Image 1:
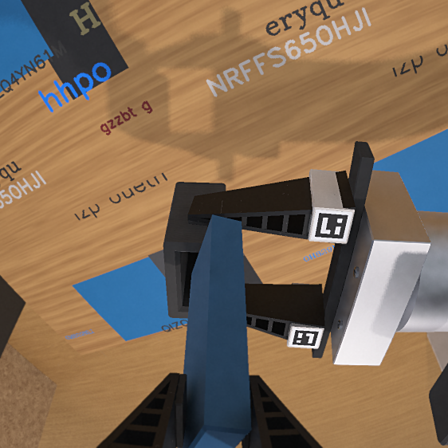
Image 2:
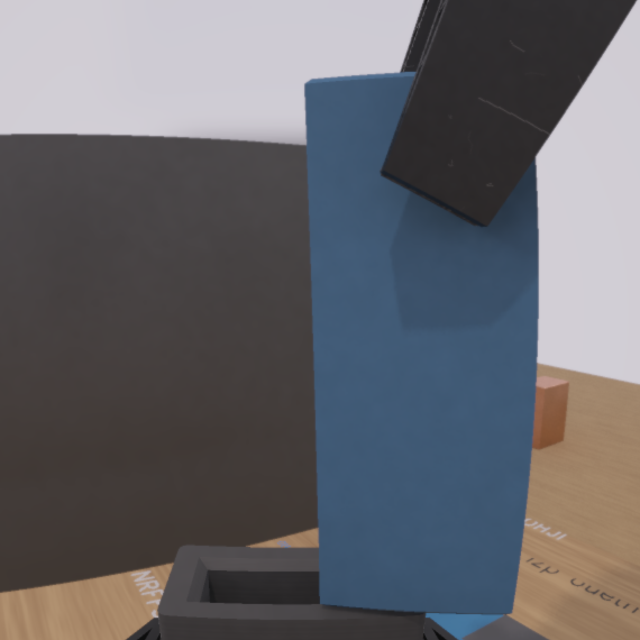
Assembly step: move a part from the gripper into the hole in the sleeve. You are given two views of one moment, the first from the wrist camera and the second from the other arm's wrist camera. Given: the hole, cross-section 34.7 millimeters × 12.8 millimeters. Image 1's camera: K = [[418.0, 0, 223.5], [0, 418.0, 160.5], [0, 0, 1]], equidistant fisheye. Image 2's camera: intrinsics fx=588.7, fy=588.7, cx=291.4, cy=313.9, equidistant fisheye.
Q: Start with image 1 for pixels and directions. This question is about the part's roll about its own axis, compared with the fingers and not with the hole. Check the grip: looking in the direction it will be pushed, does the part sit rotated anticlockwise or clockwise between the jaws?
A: It sits rotated clockwise between the jaws.

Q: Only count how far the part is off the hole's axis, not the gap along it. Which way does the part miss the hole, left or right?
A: right

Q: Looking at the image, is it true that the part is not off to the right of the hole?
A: No

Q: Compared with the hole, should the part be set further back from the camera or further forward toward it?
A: Further back

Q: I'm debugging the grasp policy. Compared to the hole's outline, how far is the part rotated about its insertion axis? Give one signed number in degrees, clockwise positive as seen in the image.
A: 15°

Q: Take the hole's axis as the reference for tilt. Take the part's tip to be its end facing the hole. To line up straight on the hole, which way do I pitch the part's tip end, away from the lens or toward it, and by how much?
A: Away from the lens, 2°
